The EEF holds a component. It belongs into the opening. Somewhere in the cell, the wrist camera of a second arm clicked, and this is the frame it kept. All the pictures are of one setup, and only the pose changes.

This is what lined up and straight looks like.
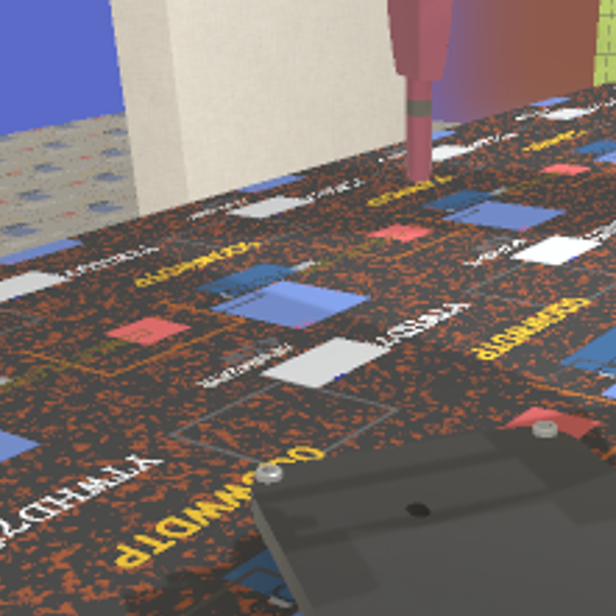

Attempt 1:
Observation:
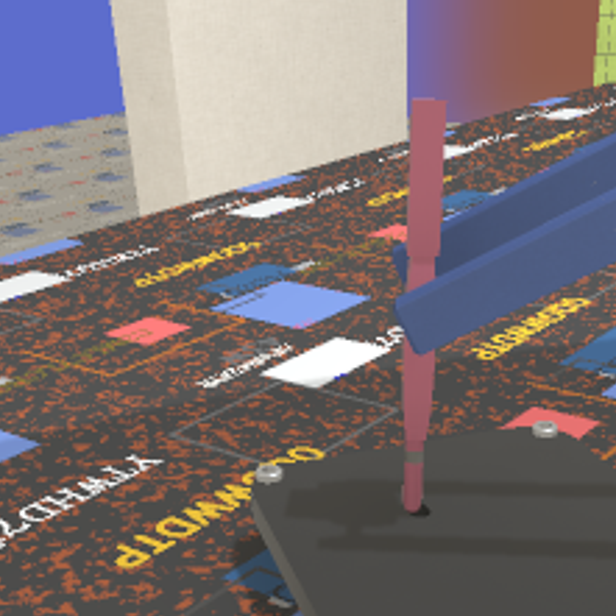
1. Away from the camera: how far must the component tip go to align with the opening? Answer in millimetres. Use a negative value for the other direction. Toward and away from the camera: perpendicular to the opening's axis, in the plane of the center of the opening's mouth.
+1

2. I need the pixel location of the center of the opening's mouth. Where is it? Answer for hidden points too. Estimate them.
[418, 510]

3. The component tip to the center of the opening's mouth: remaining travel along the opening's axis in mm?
1 mm

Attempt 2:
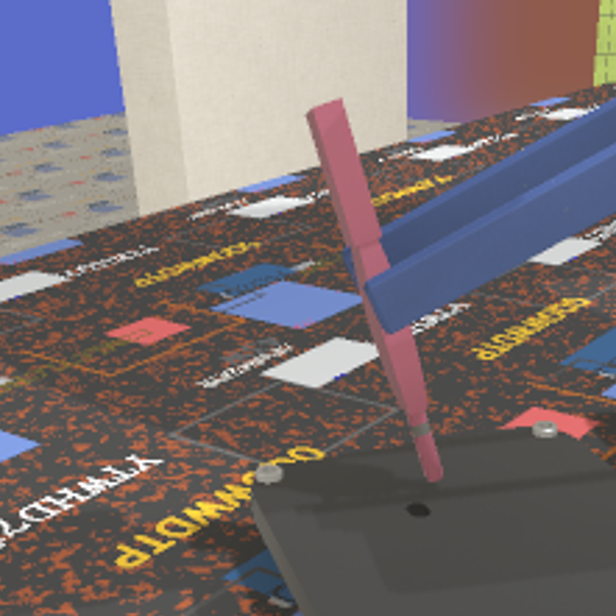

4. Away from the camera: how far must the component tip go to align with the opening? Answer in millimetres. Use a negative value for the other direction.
-11

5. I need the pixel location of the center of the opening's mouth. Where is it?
[418, 510]

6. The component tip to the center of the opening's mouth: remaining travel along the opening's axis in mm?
2 mm

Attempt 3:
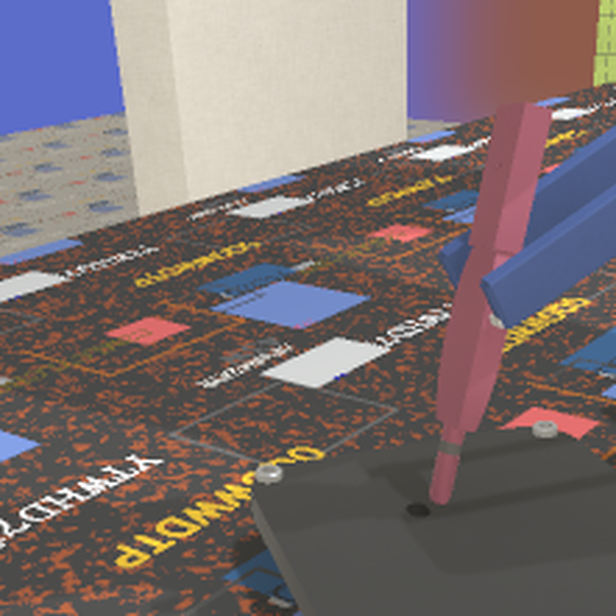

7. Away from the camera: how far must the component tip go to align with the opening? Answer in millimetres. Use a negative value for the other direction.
-2

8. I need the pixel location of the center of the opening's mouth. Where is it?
[418, 510]

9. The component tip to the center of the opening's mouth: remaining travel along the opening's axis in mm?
1 mm

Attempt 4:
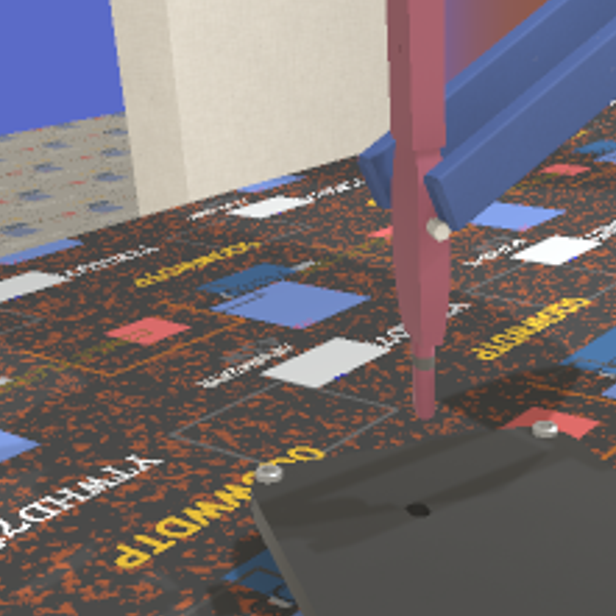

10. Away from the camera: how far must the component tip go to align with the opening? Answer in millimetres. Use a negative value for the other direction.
-2

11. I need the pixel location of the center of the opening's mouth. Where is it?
[418, 510]

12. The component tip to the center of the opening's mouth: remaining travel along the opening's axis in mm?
20 mm

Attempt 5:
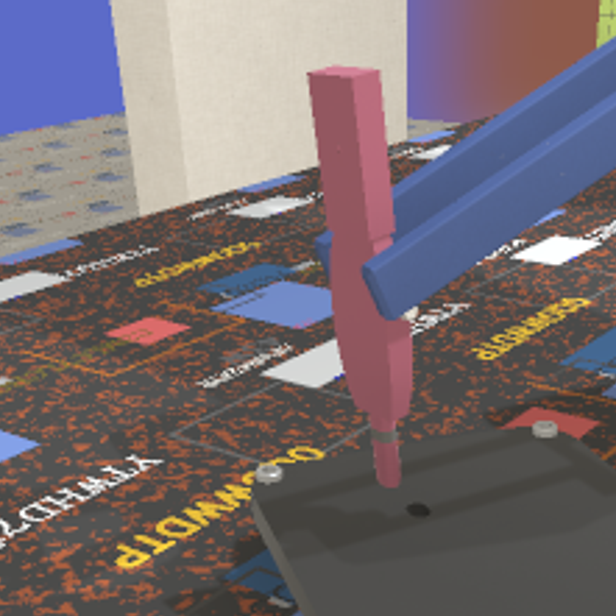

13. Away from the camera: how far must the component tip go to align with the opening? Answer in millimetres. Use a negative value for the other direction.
+2

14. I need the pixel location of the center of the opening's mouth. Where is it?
[418, 510]

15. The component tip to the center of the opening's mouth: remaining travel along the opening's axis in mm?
7 mm

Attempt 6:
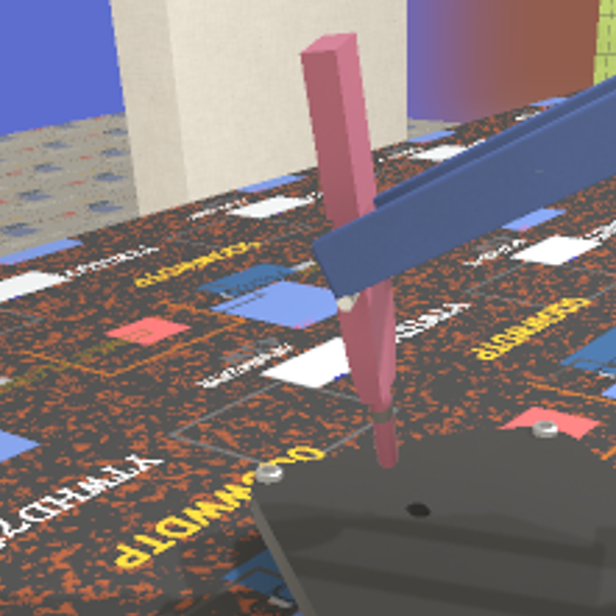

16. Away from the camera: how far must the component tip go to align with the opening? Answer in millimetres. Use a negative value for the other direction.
+2

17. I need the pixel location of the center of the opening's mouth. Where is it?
[418, 510]

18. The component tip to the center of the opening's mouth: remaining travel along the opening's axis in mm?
12 mm

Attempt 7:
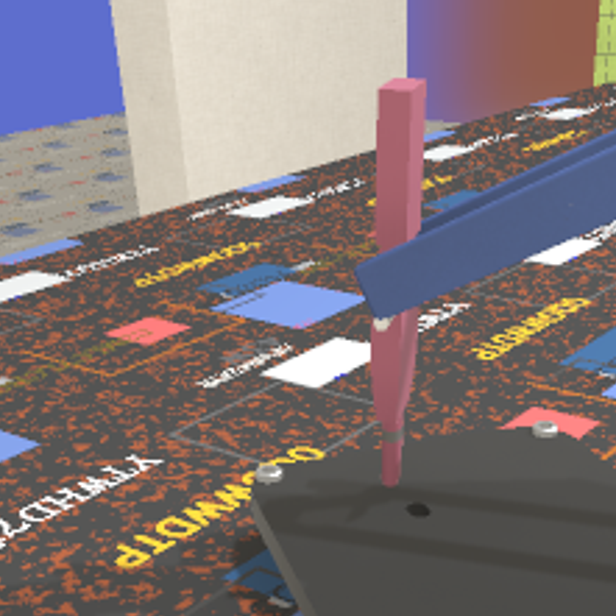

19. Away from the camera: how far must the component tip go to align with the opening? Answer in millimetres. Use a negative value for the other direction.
-6

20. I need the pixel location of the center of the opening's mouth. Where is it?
[418, 510]

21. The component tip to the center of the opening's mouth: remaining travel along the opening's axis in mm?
4 mm
